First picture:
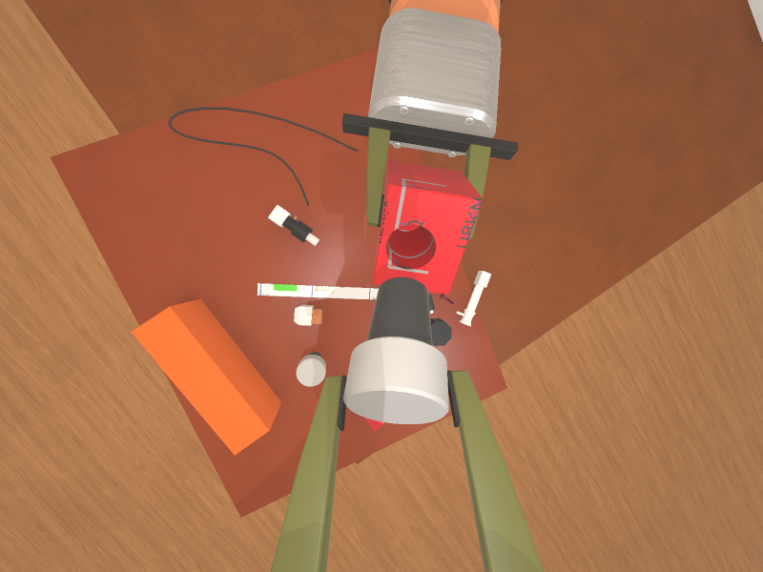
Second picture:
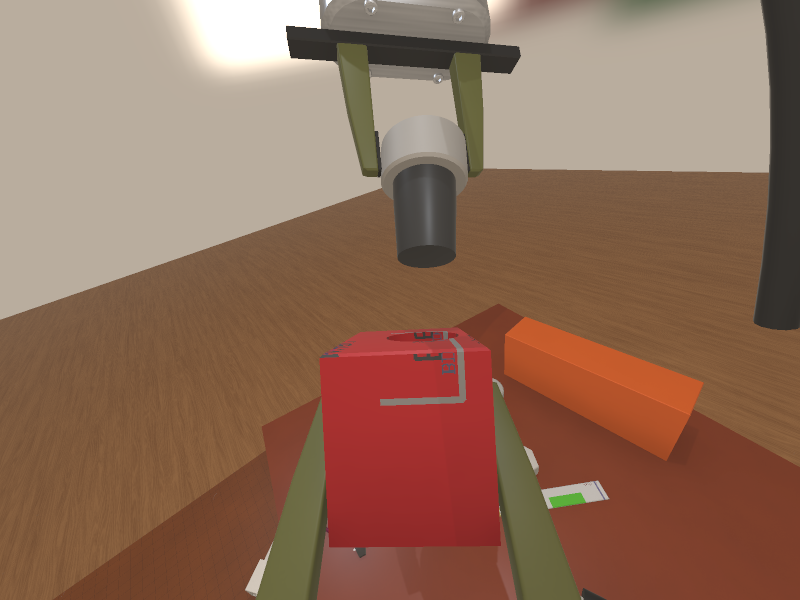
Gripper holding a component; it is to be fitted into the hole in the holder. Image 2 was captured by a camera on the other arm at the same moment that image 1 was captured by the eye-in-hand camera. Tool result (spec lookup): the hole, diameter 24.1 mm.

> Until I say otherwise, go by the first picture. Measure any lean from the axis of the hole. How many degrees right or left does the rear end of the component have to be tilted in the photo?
5° right.
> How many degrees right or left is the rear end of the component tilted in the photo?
5° left.
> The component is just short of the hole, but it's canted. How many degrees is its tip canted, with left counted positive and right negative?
-5°
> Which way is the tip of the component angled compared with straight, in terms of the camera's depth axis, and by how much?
Toward the camera, 14°
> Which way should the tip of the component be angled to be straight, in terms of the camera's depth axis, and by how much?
Away from the camera, 14°
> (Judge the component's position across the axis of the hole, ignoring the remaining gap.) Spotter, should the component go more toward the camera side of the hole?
Yes
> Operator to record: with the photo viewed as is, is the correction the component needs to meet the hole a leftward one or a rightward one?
Rightward
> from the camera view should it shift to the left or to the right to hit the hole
to the right
